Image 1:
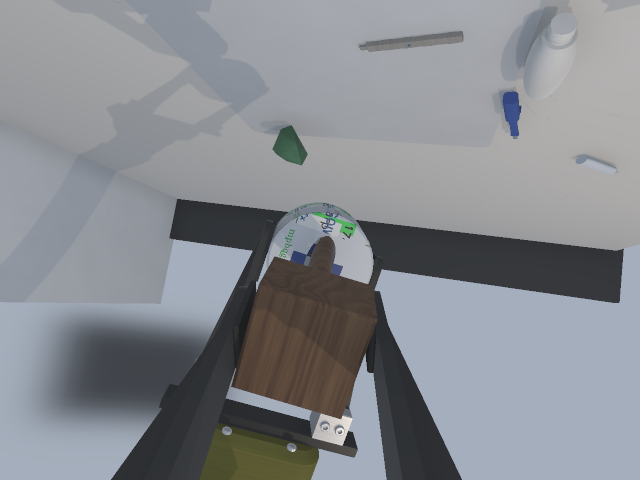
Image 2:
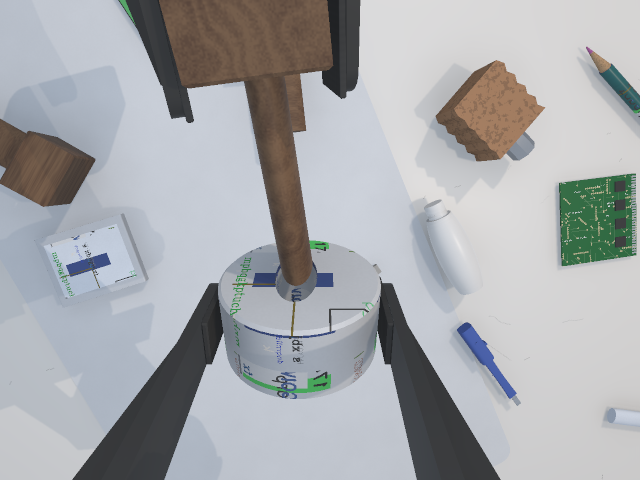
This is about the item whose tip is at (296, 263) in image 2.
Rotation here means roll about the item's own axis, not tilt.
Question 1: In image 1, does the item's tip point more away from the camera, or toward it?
away
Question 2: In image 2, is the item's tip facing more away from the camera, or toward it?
away
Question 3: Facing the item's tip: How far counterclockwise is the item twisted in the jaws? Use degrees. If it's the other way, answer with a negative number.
15
